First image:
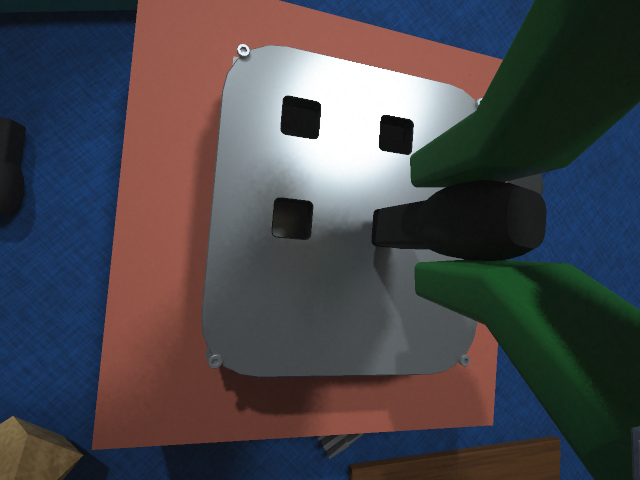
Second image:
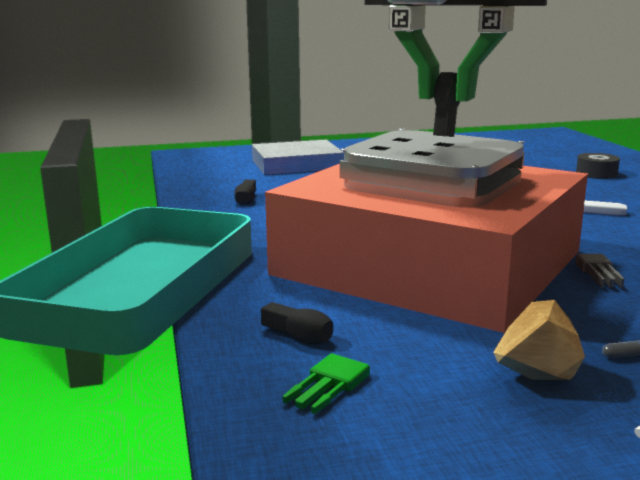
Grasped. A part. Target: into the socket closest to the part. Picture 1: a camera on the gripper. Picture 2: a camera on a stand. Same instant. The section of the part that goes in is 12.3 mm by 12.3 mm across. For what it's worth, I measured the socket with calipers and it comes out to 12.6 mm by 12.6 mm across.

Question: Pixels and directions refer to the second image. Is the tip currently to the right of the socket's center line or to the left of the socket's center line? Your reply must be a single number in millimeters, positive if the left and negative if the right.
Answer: 0
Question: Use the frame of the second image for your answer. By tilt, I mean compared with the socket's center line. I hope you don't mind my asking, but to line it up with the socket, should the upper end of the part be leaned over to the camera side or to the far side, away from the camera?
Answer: Camera side
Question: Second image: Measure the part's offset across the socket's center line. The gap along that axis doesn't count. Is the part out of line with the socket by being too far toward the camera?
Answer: Yes
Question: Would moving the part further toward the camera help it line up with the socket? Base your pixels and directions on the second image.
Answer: No
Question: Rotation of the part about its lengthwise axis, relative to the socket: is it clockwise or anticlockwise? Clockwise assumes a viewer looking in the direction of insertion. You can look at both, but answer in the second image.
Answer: clockwise
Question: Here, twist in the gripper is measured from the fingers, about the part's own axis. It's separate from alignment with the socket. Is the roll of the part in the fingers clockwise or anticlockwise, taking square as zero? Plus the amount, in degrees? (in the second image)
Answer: clockwise, 11 degrees
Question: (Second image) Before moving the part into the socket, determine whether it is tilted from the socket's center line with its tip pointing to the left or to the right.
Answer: left
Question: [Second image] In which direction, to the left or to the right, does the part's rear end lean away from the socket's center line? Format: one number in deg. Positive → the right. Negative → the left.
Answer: 3
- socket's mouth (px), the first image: (389, 228)
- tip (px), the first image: (391, 229)
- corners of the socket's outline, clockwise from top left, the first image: (374, 209), (406, 213), (404, 247), (371, 244)
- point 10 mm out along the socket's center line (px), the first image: (403, 227)
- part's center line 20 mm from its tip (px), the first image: (435, 225)
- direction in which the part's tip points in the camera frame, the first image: [-0.42, 0.02, 0.91]
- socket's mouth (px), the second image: (443, 144)
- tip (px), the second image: (443, 136)
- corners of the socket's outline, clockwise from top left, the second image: (432, 145), (439, 142), (455, 143), (448, 146)
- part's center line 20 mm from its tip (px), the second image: (446, 108)
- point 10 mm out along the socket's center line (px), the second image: (444, 131)
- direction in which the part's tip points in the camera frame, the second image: [-0.08, 0.98, 0.16]
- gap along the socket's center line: 7 mm
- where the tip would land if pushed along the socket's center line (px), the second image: (443, 145)
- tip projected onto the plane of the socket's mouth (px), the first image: (382, 229)
